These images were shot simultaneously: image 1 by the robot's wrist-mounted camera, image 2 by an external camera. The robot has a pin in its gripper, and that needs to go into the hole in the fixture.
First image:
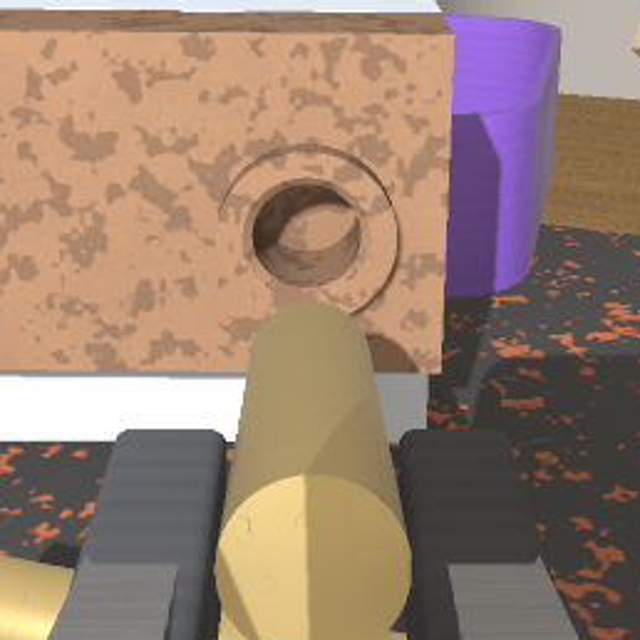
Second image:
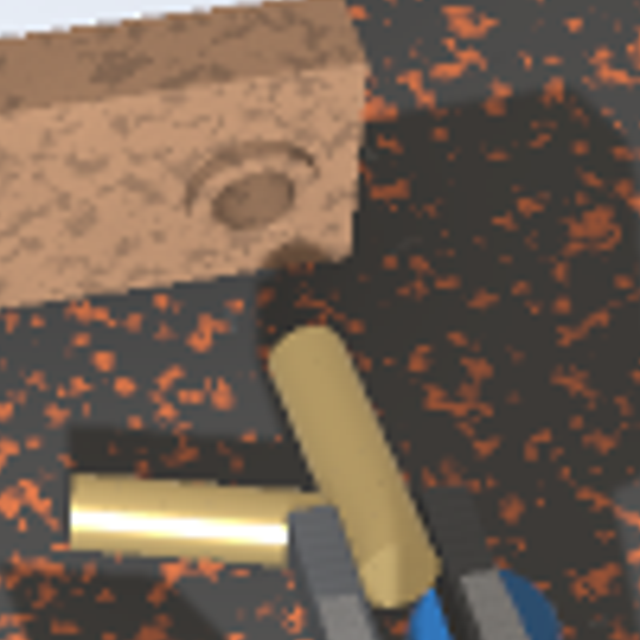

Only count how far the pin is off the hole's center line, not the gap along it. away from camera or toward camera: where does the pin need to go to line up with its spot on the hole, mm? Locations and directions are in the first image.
toward camera, 2.5 mm
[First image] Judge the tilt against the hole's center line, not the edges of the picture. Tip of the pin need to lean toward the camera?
Yes
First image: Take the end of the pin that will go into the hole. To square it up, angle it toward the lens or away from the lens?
Toward the lens
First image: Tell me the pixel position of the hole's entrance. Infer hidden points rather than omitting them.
(306, 239)
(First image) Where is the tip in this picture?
(310, 360)
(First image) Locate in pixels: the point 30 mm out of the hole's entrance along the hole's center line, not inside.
(305, 323)
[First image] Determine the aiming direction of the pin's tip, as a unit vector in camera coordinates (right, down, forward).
[-0.01, -0.12, 0.99]
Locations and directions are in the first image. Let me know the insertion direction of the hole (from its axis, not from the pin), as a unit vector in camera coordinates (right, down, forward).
[0.00, -0.29, 0.96]
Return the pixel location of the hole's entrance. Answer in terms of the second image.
(256, 206)
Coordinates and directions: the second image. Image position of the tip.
(307, 357)
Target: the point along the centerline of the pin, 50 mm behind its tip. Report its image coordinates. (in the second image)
(386, 545)
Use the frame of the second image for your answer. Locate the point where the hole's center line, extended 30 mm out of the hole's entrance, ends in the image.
(298, 329)
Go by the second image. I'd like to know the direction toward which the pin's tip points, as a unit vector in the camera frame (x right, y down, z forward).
[-0.22, -0.60, 0.77]
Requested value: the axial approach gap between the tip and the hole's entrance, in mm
34.5 mm
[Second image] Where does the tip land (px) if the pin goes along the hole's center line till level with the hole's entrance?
(259, 215)
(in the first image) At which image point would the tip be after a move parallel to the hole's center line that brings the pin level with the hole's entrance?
(310, 257)
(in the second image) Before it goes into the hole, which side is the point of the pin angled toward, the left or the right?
It's angled toward the left.
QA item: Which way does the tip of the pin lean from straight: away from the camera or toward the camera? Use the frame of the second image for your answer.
The tip leans 9° away from the camera.
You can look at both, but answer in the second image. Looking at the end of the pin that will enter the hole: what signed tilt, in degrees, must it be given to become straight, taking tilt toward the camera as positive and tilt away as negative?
9°
